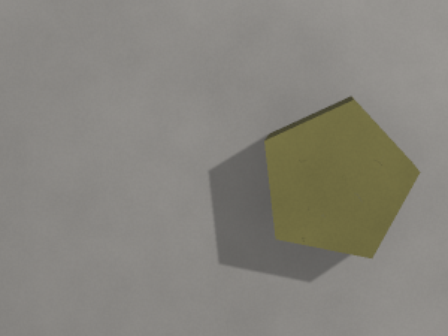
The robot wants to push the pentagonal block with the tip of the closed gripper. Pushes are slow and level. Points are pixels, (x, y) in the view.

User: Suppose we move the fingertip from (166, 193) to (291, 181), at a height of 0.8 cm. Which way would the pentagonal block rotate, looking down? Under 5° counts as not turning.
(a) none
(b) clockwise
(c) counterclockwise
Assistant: a
